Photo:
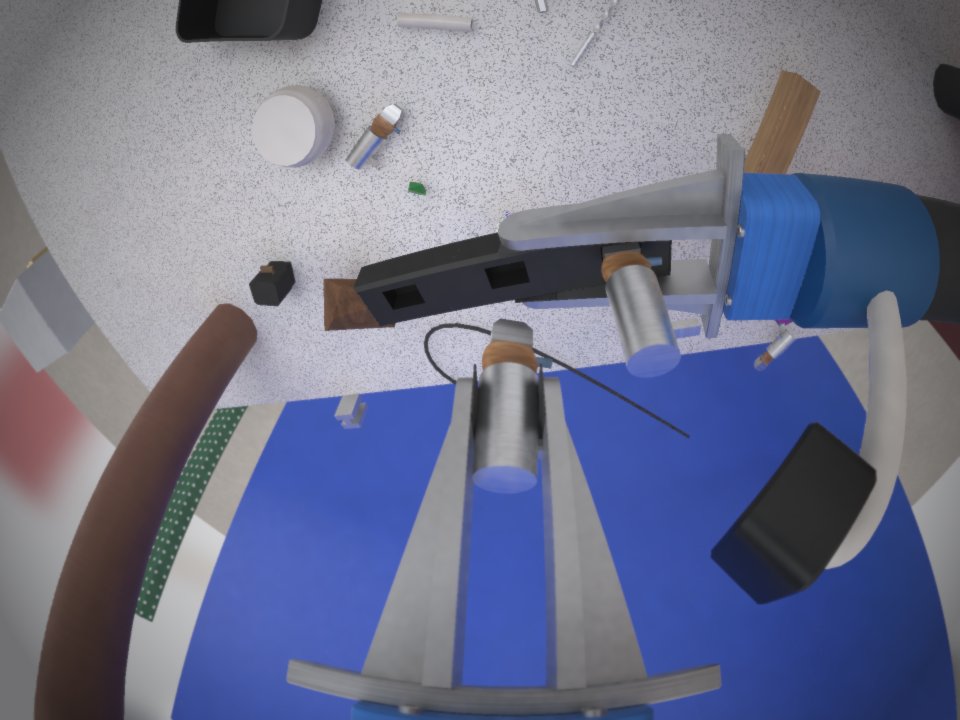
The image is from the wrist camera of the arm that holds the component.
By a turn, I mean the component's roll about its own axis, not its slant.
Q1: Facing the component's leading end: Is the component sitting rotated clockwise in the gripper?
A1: no
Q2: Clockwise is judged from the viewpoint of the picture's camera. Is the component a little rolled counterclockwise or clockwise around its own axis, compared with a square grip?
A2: clockwise
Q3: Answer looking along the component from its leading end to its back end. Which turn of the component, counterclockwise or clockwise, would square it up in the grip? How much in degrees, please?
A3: 11 degrees clockwise
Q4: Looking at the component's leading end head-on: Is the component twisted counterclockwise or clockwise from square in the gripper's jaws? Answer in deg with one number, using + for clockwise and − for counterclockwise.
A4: -11
